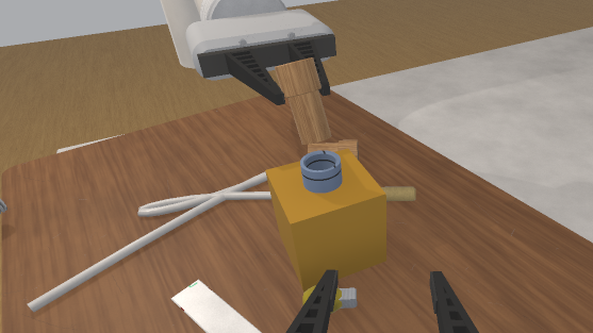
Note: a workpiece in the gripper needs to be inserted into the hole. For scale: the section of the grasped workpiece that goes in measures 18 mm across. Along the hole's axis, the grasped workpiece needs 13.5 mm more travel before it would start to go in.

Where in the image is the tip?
(316, 139)
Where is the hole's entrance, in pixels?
(320, 160)
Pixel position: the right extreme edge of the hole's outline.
(335, 159)
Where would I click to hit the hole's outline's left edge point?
(304, 162)
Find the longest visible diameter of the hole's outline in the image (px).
31 px
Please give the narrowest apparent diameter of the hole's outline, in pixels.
17 px
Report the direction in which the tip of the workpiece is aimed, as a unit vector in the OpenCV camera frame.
[0.23, 0.92, 0.32]
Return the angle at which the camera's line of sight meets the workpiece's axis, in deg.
80 degrees
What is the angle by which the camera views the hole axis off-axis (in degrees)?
57 degrees
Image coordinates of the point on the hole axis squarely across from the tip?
(318, 141)
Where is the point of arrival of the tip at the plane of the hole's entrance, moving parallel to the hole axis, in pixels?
(319, 158)
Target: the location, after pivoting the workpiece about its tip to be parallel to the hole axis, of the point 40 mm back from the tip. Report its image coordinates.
(308, 74)
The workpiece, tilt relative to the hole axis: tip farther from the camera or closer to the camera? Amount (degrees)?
Closer, 19 degrees
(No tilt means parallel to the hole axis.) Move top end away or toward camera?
toward
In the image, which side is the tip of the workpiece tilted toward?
Right
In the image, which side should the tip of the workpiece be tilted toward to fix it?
Left
